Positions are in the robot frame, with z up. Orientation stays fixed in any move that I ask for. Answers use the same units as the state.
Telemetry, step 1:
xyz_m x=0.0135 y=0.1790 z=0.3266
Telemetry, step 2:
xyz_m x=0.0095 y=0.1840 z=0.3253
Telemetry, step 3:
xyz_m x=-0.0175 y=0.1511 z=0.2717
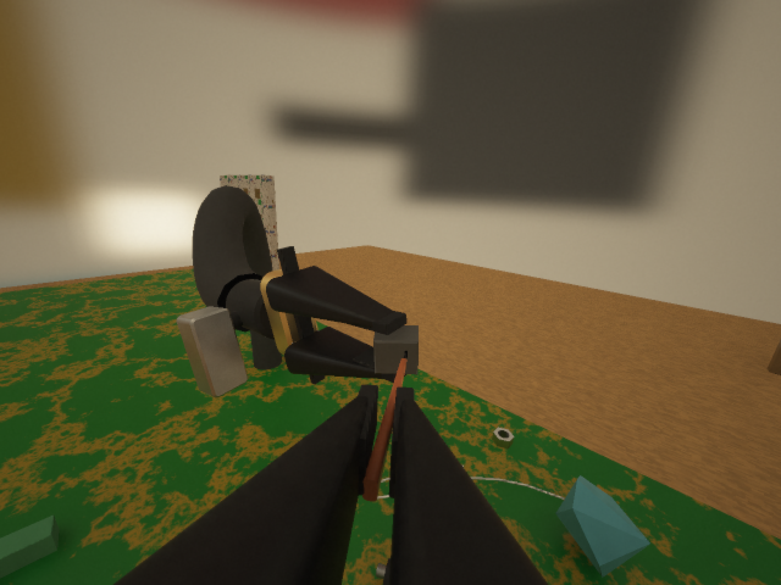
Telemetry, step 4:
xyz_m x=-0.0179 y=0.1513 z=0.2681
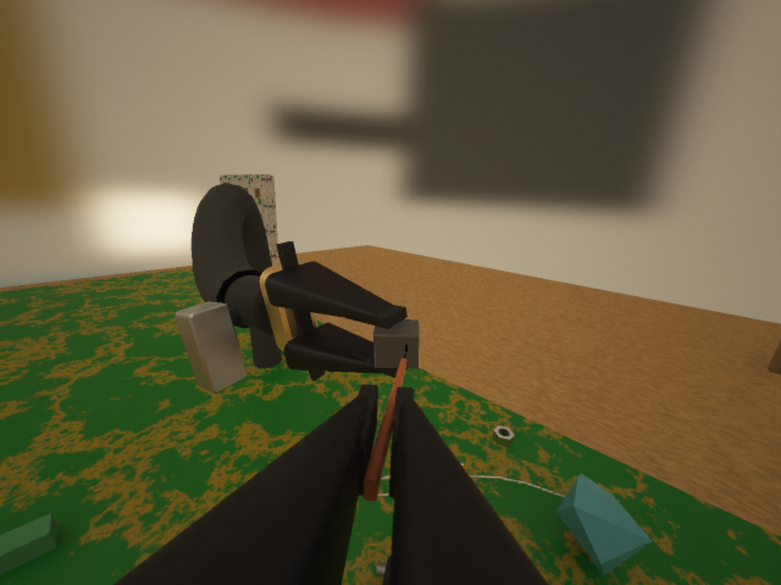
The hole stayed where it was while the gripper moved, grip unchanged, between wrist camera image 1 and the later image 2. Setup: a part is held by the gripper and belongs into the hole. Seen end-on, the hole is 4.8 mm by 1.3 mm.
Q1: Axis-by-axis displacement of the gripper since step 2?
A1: x=-0.0274 y=-0.0327 z=-0.0572

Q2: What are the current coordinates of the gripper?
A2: x=-0.0179 y=0.1513 z=0.2681
